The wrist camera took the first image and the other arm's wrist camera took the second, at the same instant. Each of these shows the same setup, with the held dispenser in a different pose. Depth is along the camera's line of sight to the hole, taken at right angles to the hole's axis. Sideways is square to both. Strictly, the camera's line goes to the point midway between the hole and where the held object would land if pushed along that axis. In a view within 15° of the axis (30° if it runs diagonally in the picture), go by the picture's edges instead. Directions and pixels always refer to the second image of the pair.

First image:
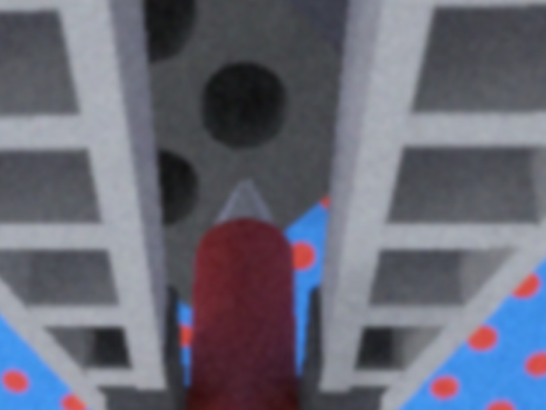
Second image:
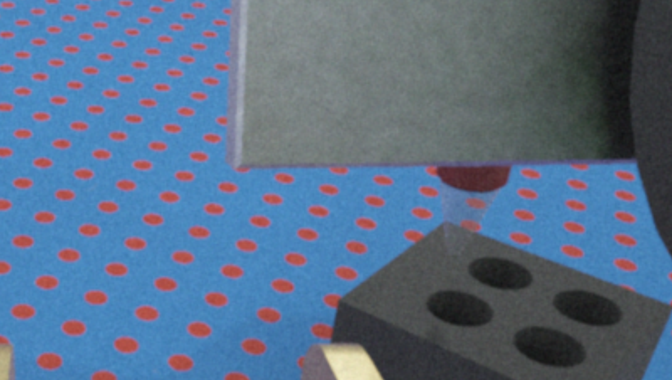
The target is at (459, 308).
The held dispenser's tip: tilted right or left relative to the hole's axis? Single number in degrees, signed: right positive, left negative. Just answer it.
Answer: 1.2
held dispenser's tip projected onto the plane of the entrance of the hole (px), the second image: (444, 286)
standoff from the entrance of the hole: 8 mm

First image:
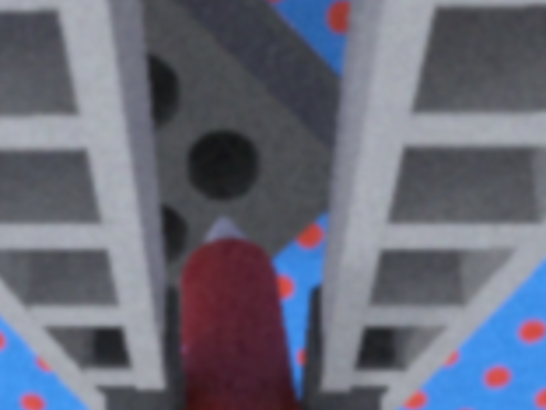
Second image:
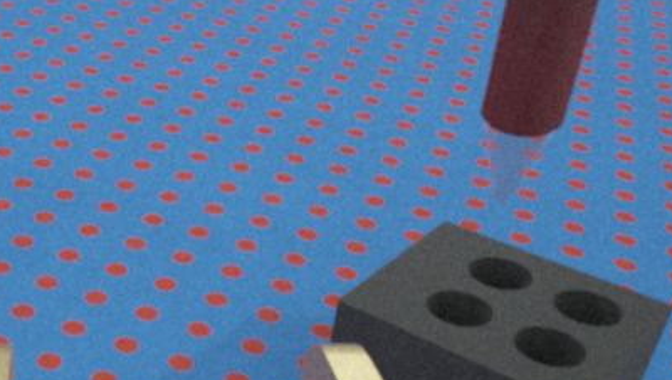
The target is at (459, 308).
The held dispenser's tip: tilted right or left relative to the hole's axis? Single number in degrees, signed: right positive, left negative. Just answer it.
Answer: 1.3
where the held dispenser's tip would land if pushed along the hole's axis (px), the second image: (464, 321)
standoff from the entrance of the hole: 27 mm

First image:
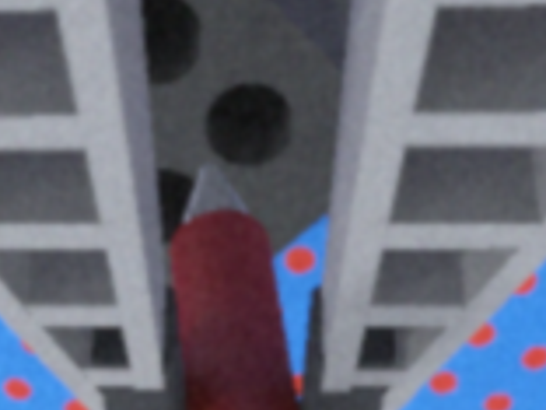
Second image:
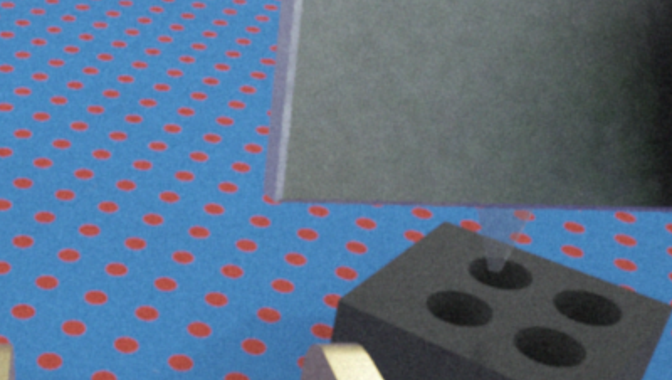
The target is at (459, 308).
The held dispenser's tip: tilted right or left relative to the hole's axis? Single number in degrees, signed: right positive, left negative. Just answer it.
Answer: 6.1
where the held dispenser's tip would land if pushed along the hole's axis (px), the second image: (484, 302)
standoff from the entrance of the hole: 8 mm
